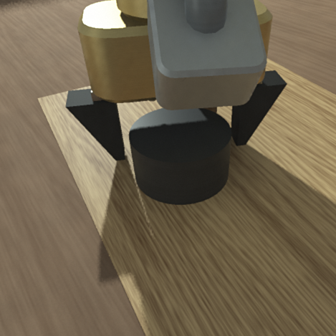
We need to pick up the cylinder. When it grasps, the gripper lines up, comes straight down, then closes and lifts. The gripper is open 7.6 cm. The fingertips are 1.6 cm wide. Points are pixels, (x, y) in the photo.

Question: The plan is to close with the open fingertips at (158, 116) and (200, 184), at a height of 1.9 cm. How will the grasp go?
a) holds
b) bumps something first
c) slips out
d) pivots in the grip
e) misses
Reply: a
